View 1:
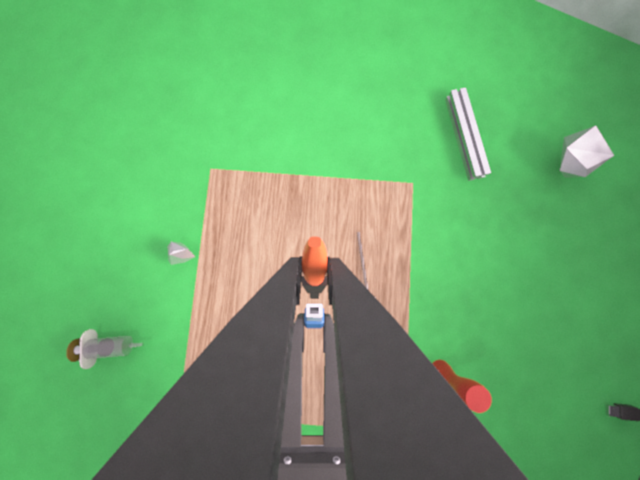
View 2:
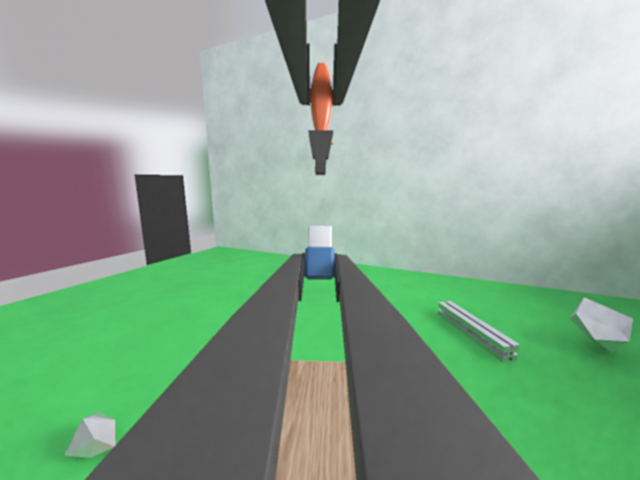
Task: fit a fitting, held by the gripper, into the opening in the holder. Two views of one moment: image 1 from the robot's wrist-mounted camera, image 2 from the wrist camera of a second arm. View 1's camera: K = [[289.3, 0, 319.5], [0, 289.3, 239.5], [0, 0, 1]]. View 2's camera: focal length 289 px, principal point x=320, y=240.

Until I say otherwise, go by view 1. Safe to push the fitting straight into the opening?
Yes. It's lined up and straight, so slide it straight in.
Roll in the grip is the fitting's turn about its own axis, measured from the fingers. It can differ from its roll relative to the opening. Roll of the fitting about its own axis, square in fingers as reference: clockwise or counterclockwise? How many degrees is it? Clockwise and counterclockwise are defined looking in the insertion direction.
Unclear from this view: somewhere between 10° clockwise and 19° counterclockwise. I'd look again from closer, or from another side.
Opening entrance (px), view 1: x=314, y=310
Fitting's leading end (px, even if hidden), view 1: x=314, y=295
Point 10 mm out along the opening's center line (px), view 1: x=314, y=305
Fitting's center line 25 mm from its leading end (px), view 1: x=314, y=278
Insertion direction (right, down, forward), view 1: [-0.03, 0.52, 0.86]
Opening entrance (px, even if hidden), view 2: x=320, y=228
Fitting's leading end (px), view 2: x=320, y=174
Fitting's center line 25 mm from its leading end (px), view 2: x=320, y=128
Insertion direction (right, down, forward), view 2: [-0.02, 0.98, -0.20]
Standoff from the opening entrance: 27.7 mm
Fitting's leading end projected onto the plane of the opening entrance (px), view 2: x=319, y=228
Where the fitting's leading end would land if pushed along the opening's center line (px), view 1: x=313, y=310
